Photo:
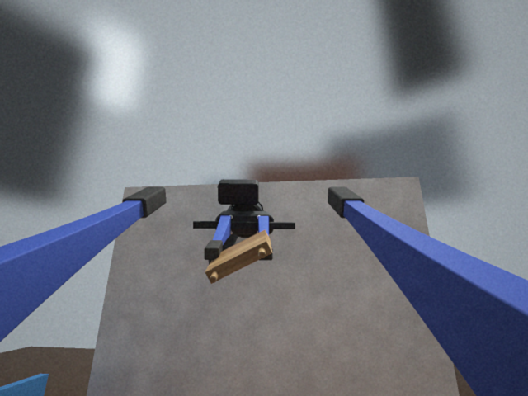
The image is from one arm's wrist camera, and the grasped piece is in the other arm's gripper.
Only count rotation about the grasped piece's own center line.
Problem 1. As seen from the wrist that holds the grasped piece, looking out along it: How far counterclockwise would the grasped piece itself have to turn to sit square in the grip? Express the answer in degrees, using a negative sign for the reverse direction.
28
